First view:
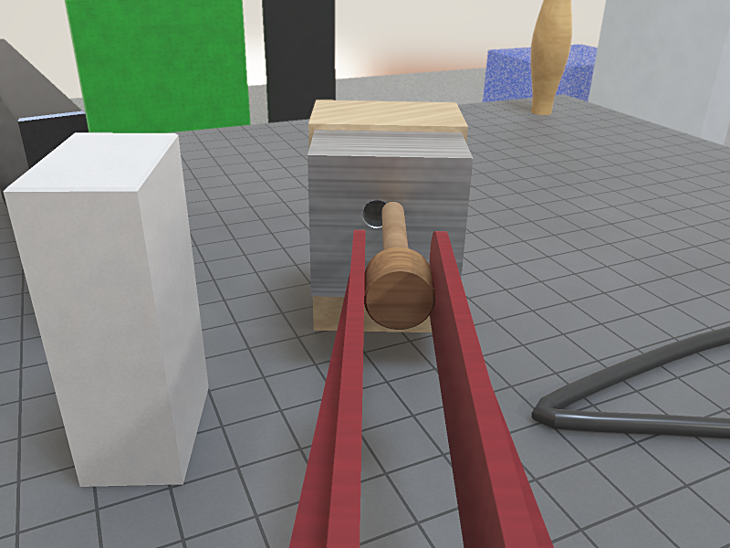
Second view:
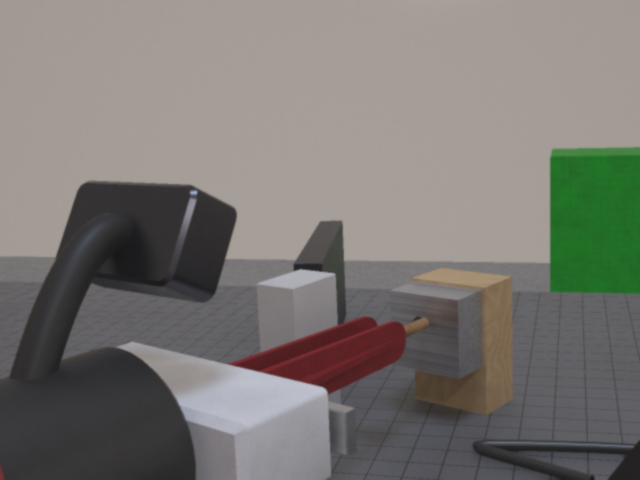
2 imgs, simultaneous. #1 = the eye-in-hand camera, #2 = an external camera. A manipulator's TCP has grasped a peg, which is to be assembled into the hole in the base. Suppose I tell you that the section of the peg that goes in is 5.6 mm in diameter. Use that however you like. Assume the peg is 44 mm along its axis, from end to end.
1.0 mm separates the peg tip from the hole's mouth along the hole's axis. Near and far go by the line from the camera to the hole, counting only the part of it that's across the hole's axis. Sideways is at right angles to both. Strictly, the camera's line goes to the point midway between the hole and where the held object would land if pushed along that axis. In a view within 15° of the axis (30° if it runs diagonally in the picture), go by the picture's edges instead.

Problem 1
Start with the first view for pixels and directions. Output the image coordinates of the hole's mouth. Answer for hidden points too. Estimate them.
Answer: x=377, y=214
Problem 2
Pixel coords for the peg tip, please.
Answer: x=392, y=212
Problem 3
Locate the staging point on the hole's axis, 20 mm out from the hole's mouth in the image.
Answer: x=377, y=248
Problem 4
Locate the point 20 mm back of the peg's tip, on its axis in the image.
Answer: x=395, y=246
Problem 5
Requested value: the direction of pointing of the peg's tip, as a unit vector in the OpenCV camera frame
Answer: [0.01, -0.47, 0.88]
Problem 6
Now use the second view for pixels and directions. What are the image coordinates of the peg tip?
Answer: x=424, y=323
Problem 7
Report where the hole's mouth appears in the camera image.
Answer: x=418, y=323
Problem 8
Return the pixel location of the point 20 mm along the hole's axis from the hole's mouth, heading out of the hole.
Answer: x=395, y=333
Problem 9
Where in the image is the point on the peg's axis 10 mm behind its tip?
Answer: x=413, y=328
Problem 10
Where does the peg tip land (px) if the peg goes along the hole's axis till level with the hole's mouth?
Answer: x=425, y=322
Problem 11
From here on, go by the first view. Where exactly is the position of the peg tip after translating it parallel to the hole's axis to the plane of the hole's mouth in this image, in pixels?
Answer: x=392, y=210
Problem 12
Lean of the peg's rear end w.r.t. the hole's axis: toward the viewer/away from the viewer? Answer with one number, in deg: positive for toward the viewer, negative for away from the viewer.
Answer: 0
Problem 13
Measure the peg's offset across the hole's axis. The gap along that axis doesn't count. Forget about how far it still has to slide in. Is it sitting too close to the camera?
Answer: Yes
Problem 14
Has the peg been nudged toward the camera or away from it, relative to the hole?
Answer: Toward it
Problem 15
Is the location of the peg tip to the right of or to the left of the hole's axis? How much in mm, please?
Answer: 4.1 mm right
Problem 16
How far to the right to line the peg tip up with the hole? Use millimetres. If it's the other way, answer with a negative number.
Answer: -4.1
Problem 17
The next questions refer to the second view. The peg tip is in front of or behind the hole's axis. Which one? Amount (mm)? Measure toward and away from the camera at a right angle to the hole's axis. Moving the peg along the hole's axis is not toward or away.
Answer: 4.1 mm in front
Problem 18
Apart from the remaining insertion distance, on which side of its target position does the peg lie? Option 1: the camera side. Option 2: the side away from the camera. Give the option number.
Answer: 1
